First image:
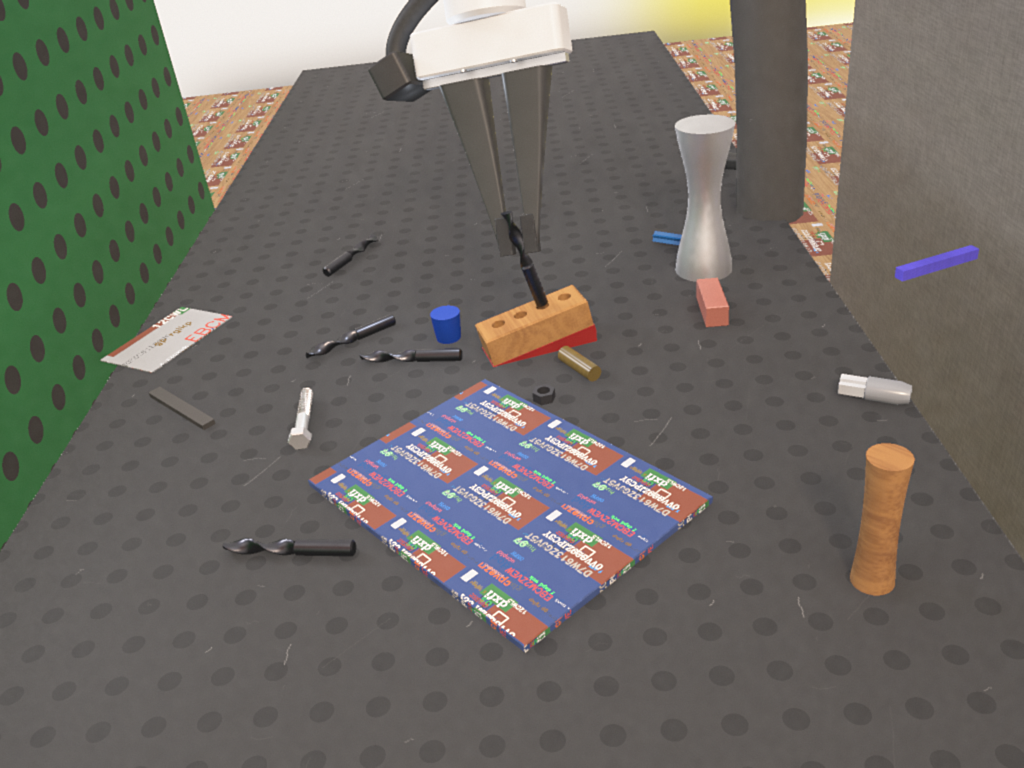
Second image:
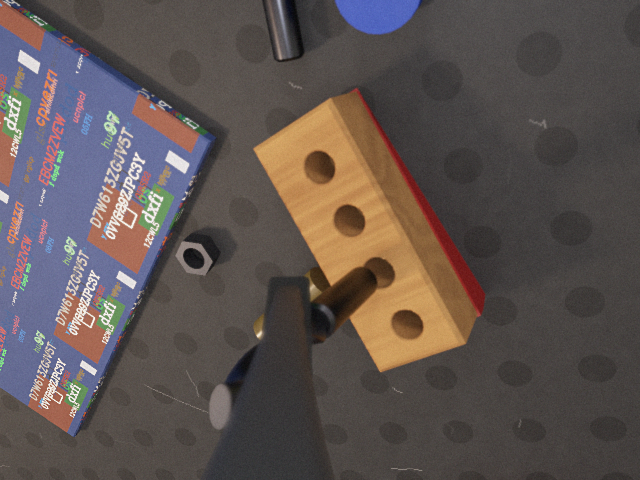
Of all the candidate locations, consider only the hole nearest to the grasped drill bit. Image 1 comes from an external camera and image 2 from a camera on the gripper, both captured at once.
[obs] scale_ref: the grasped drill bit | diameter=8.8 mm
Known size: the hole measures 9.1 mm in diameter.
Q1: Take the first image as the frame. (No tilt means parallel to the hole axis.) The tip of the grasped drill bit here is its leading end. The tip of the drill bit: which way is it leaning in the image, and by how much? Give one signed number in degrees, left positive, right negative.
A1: -4.5°

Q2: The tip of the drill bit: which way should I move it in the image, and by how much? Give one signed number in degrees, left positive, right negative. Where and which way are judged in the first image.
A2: 4.5°

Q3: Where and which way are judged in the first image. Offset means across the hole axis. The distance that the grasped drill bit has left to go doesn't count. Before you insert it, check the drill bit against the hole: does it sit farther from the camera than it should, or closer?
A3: Closer

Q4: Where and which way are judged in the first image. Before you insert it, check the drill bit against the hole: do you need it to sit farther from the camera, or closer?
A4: Farther

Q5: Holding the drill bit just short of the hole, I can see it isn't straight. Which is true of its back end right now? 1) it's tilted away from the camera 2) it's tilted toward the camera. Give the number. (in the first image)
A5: 1

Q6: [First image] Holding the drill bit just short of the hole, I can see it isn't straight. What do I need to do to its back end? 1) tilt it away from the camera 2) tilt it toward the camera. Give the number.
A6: 2

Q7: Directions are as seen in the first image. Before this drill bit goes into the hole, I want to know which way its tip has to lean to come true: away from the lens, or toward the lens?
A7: Away from the lens
